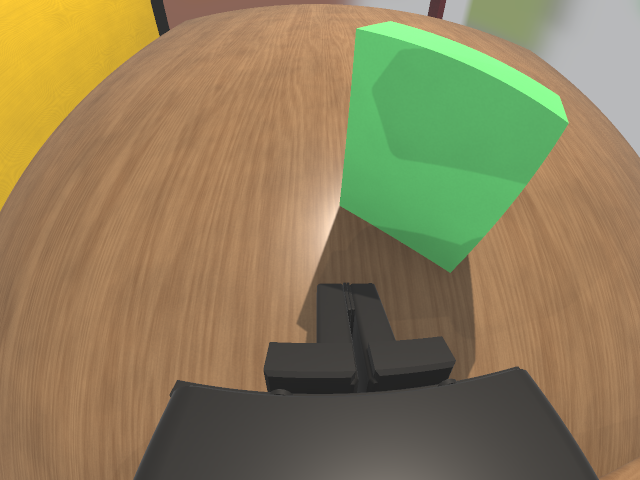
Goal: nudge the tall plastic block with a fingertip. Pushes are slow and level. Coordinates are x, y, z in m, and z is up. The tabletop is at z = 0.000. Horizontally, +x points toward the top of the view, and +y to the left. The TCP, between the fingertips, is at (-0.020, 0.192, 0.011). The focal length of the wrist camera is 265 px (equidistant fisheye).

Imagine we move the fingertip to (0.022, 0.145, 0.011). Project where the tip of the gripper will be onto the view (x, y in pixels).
(438, 214)

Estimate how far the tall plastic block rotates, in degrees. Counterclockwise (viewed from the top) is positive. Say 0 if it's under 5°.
40

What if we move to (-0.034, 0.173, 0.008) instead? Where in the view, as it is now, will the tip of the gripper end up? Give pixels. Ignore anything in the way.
(396, 339)

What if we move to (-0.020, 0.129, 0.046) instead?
(541, 257)

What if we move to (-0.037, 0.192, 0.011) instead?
(346, 348)

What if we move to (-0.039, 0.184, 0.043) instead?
(392, 337)
